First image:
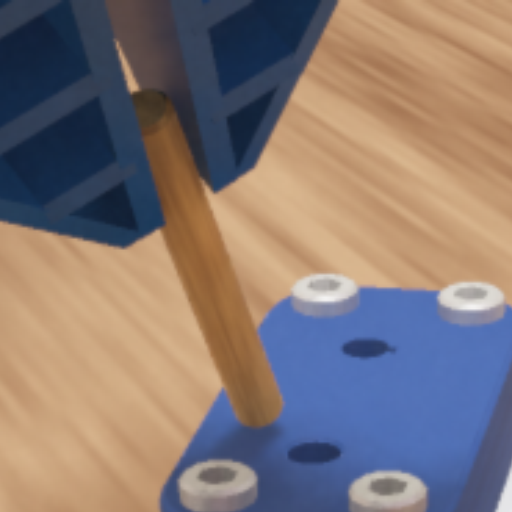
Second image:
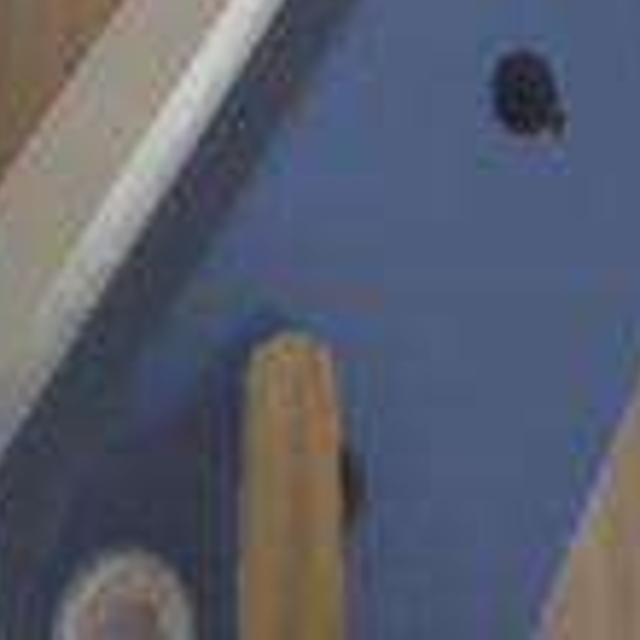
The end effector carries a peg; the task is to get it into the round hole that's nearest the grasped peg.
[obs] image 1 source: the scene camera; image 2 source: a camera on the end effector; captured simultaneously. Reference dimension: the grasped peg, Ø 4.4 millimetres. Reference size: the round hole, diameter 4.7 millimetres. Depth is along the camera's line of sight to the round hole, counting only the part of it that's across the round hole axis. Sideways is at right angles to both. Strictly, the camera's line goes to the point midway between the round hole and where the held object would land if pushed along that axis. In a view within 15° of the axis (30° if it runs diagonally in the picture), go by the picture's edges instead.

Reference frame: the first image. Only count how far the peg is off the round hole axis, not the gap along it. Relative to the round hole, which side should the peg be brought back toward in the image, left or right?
Right
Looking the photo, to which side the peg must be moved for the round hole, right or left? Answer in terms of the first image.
Right
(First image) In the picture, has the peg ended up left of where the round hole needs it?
Yes
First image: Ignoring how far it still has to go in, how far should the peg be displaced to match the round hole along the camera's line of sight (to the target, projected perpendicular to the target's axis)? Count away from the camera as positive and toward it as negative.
-4.3 mm
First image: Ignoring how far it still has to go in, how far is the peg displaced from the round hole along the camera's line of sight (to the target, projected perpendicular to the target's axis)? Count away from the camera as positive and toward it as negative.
+4.3 mm
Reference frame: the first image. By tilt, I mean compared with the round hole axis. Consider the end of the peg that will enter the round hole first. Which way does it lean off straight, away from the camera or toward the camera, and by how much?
Away from the camera, 32.3°
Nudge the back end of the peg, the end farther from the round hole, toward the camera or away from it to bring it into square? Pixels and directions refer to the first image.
Away from it
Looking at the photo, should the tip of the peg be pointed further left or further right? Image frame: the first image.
It should be pointed further left.
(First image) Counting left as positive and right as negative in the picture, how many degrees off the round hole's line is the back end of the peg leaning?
9.6°
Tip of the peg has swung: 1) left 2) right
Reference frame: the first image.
2
